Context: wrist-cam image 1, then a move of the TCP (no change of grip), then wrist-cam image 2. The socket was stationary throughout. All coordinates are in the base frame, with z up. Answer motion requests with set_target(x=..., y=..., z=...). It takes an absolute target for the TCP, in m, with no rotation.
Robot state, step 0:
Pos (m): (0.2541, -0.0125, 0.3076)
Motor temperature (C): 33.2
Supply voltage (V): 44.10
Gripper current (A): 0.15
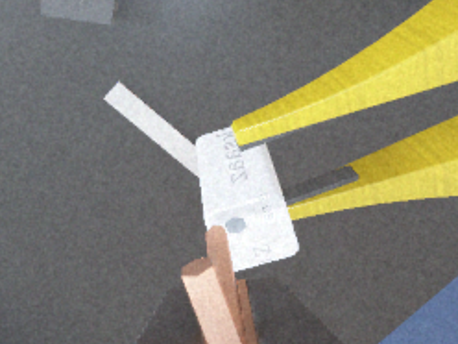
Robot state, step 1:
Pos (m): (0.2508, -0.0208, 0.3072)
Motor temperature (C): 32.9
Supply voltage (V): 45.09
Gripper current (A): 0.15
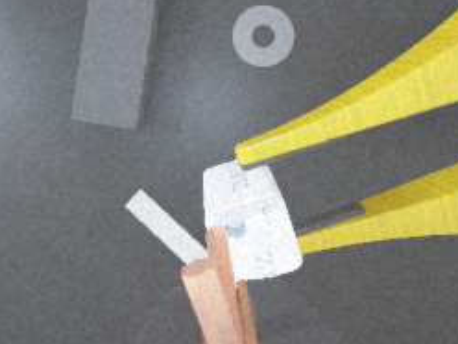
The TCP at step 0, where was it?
(0.2541, -0.0125, 0.3076)
